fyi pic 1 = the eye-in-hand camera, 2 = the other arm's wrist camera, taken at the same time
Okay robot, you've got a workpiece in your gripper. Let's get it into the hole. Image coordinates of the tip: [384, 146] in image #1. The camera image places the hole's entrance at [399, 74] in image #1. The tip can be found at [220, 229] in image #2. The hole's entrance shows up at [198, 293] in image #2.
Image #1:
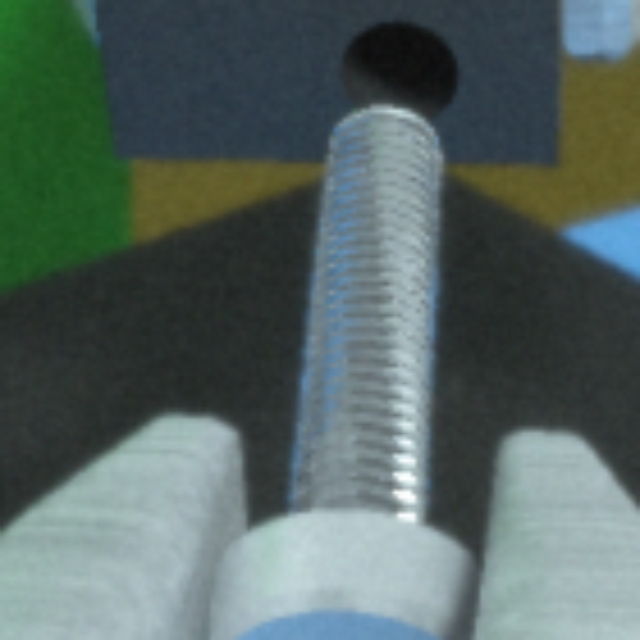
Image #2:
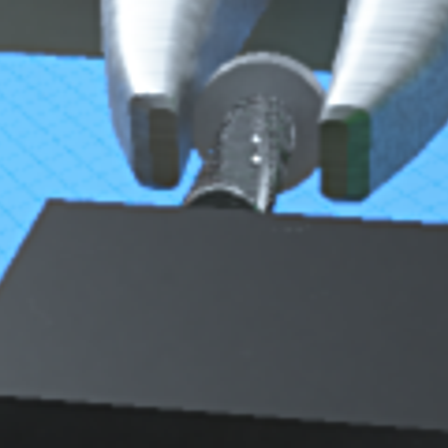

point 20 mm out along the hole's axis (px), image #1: [370, 219]
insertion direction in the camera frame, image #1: [0.09, -0.54, 0.84]
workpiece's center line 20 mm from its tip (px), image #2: [244, 170]
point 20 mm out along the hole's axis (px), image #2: [236, 183]
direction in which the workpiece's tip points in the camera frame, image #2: [-0.09, 0.23, -0.97]
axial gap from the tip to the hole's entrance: 10.8 mm
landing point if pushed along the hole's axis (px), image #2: [198, 292]
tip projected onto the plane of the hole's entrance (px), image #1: [399, 73]

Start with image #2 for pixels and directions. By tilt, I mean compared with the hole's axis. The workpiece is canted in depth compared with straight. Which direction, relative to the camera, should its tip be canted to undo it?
Away from the camera

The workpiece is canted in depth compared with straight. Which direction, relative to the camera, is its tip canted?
Toward the camera

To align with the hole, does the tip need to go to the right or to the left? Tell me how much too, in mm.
0.0 mm
